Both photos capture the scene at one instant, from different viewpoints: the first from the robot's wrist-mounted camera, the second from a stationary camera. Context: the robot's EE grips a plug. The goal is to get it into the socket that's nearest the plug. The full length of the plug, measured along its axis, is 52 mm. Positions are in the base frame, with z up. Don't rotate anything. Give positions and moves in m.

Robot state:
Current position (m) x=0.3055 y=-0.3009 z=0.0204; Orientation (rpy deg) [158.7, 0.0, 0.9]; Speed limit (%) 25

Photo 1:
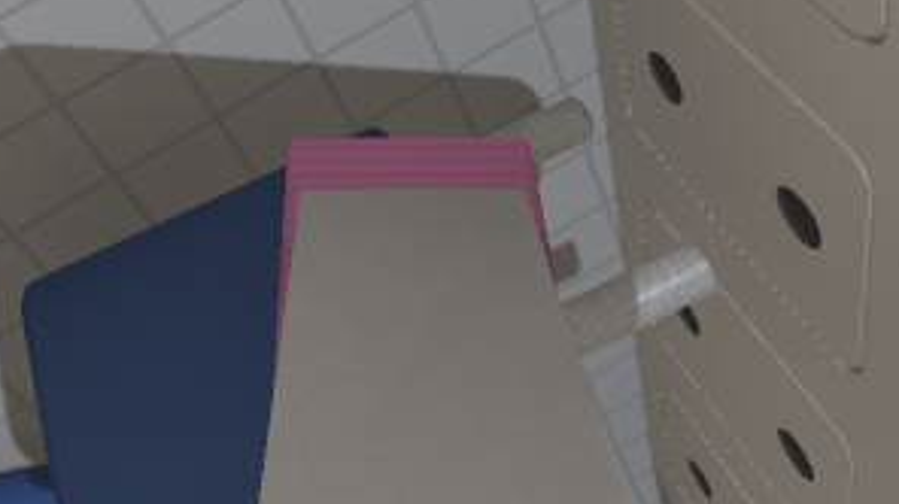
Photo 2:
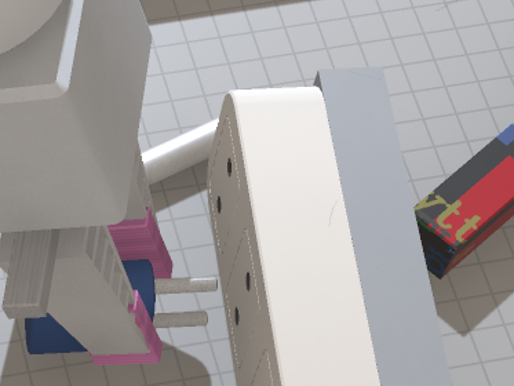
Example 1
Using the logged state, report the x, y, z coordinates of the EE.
x=0.3055 y=-0.3009 z=0.0204
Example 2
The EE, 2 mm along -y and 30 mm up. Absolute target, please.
x=0.3055 y=-0.3029 z=0.0504
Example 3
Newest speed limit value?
25%
